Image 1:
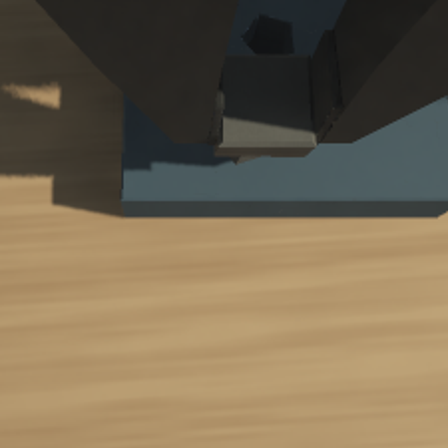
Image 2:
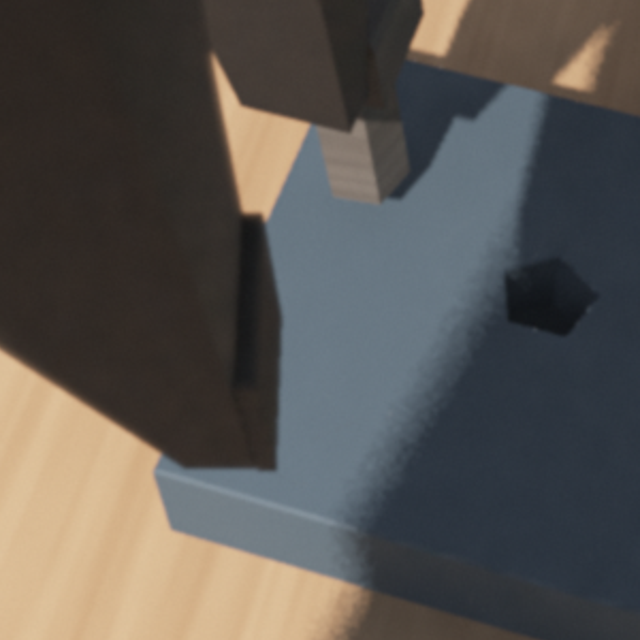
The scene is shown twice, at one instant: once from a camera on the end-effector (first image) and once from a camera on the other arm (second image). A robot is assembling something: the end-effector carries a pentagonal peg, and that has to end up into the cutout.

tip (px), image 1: (242, 139)
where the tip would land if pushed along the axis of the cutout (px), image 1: (240, 147)
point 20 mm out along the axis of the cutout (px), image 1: (280, 1)
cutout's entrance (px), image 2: (547, 295)
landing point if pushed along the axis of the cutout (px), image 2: (367, 196)
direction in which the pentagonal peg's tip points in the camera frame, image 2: [0.11, 0.53, 0.84]
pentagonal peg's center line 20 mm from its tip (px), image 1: (252, 122)

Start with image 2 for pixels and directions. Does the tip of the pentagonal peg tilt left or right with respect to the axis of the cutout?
right

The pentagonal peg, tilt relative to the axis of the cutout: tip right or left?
right
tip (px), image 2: (367, 174)

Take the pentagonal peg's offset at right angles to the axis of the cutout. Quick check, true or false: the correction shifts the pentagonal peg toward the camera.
True

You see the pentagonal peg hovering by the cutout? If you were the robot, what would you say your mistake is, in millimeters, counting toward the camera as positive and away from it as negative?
-18 mm
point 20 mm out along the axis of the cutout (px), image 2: (560, 223)

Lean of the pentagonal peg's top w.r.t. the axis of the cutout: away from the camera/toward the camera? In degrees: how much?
away, 2 degrees
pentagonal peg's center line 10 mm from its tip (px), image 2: (359, 134)
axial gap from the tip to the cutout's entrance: 6 mm

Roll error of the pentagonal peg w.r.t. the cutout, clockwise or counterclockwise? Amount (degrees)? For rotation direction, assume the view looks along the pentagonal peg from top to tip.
0 degrees
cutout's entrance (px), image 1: (269, 37)

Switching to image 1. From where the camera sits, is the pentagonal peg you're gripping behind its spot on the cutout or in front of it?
In front

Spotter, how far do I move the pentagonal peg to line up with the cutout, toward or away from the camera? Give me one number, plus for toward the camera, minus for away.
-37 mm
